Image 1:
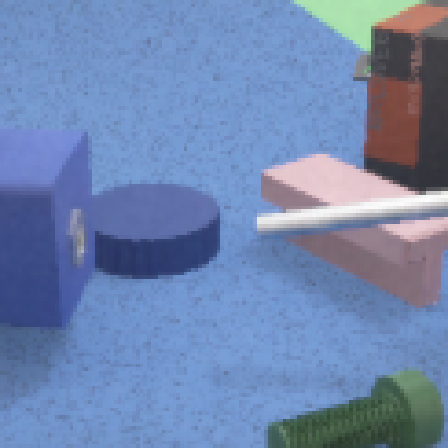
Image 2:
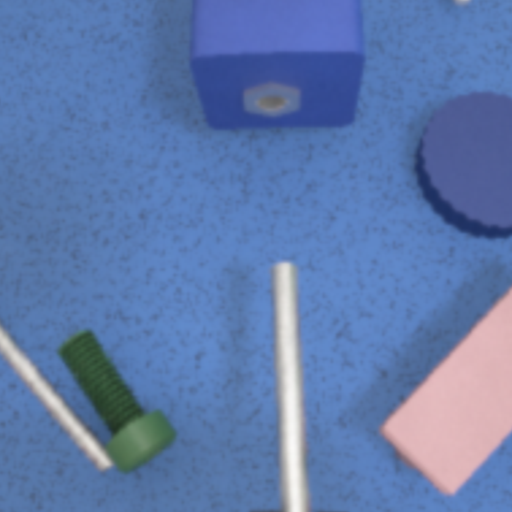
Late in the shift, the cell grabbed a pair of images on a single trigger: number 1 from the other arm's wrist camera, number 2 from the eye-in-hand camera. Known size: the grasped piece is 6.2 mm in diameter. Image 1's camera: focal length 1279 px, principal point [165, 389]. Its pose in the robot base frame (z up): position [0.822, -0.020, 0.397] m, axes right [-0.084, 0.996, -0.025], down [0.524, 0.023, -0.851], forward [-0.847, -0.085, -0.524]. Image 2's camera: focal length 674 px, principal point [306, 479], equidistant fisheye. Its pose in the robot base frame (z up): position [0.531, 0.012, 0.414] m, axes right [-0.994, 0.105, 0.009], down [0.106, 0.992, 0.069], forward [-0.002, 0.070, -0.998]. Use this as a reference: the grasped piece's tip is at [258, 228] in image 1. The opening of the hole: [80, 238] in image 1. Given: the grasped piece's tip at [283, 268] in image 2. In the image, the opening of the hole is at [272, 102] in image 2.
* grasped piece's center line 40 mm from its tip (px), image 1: [422, 207]
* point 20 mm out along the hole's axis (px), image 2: [272, 174]
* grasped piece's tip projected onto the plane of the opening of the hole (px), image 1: [82, 220]
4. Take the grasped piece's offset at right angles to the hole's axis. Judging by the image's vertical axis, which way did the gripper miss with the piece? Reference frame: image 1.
Up
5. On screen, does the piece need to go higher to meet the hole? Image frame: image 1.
No
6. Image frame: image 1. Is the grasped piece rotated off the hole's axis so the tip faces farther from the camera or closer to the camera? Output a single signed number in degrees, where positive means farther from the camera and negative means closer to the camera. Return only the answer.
2.8
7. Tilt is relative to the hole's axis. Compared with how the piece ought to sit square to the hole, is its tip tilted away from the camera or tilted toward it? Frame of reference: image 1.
Away from the camera
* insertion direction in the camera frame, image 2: [-0.02, -1.00, -0.07]
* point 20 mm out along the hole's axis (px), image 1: [158, 242]
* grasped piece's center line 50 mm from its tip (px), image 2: [294, 489]
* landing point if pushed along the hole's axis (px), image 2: [281, 94]
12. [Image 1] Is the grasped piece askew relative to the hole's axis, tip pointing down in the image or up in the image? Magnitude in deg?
down, 10.0°
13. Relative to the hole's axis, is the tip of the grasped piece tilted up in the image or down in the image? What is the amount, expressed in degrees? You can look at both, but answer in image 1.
down, 10.0°
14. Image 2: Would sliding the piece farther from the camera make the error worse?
No
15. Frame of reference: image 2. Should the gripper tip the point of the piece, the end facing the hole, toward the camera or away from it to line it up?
Toward the camera
